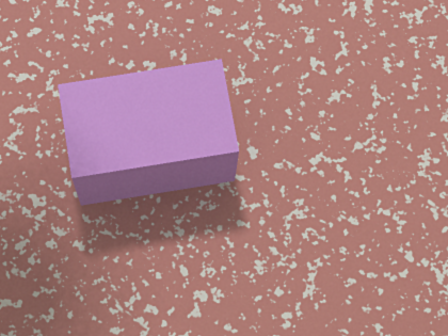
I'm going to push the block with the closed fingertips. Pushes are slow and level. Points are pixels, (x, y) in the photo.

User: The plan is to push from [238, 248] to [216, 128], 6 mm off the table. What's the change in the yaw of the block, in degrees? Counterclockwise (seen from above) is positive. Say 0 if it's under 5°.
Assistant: 39
